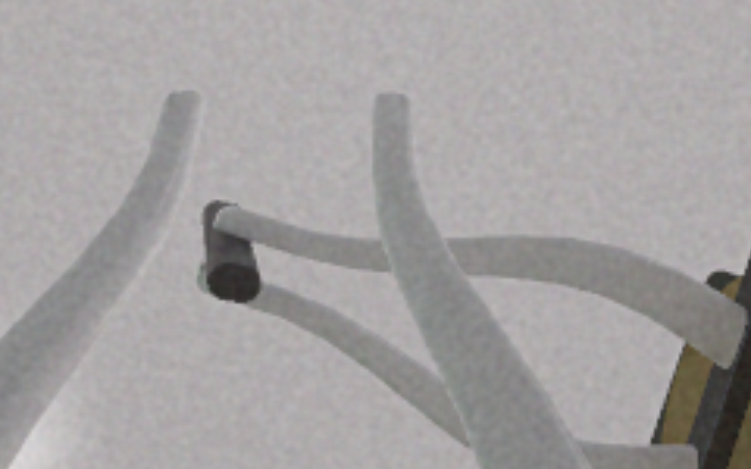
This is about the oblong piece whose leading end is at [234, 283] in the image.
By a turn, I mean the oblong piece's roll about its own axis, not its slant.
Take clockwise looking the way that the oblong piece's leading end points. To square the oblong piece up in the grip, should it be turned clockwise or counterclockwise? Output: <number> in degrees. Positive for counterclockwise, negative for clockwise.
8
